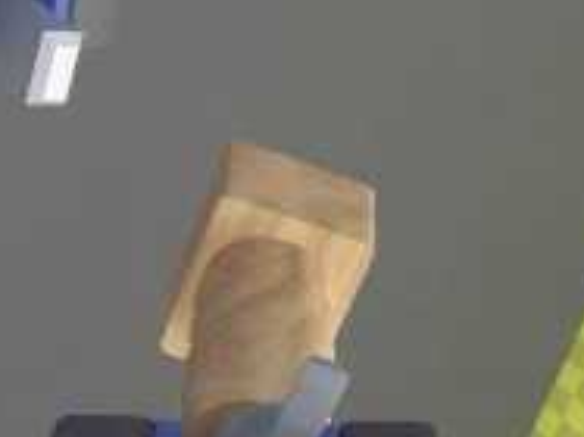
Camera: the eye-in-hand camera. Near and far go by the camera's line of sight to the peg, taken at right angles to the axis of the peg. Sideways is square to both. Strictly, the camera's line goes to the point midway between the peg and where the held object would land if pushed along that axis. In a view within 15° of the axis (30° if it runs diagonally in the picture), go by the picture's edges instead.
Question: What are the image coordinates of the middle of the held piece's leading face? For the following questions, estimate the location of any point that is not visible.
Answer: [271, 237]

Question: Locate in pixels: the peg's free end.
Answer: [60, 73]

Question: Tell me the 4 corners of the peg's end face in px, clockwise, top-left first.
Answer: [57, 46], [77, 47], [64, 99], [44, 99]

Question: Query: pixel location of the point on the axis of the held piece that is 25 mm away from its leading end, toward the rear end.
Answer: [255, 407]

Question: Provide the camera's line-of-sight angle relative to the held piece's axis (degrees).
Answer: 31°

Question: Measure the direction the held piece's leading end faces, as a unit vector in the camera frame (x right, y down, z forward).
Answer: [-0.01, -0.55, 0.84]

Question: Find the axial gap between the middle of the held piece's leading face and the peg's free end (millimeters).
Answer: 30.7 mm

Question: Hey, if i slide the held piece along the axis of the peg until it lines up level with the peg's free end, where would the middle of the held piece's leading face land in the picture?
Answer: [75, 95]

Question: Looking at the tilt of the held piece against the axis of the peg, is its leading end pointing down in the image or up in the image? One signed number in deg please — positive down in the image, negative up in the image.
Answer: -26

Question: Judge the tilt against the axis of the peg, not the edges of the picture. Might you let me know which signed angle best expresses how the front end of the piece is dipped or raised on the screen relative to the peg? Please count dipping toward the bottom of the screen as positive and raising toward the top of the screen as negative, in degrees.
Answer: -26°

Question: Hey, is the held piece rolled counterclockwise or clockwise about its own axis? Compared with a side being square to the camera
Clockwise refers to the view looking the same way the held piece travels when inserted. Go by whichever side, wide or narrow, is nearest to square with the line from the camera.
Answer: clockwise

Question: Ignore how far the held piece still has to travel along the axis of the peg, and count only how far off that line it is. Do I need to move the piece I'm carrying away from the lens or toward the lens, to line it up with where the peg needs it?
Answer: I need to move it toward the lens.

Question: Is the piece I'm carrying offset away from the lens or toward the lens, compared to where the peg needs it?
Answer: It's offset away from the lens.

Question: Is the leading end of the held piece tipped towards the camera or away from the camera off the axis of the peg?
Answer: away

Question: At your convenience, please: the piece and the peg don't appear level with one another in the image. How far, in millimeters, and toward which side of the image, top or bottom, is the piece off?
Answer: Toward the bottom, 0.9 mm

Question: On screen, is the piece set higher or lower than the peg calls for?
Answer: lower
